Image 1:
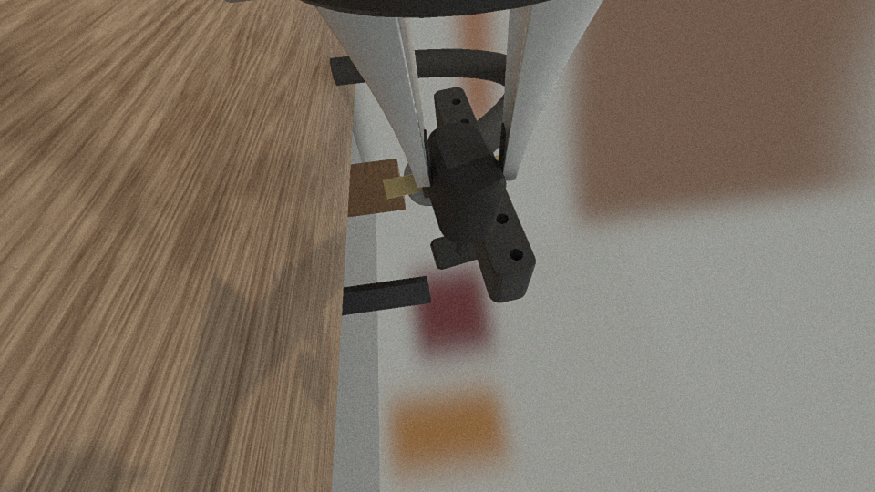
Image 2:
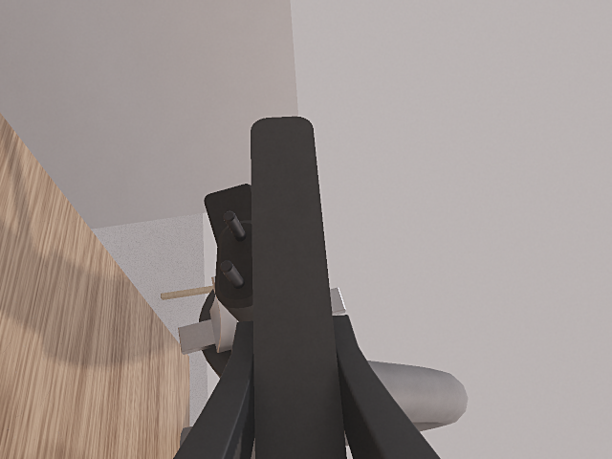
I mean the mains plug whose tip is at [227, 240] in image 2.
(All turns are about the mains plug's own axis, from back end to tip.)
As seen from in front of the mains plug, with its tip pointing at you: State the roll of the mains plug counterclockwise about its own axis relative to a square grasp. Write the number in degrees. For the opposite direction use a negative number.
-13.6
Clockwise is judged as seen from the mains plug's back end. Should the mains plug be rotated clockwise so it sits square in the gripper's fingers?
yes
